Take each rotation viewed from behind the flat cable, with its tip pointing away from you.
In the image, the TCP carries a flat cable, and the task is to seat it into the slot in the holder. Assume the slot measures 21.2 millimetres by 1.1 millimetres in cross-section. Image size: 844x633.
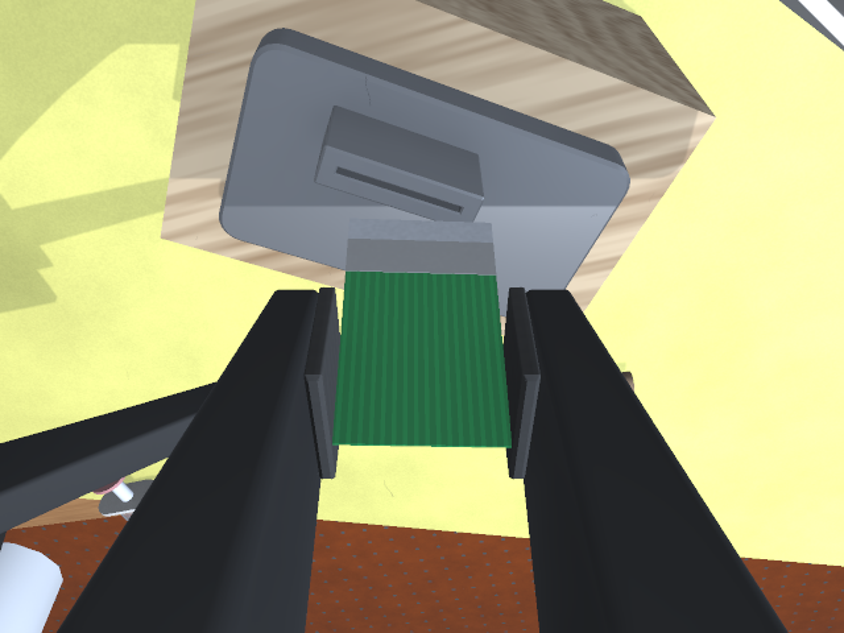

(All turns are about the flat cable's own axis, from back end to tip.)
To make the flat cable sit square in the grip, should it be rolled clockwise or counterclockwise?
Counterclockwise
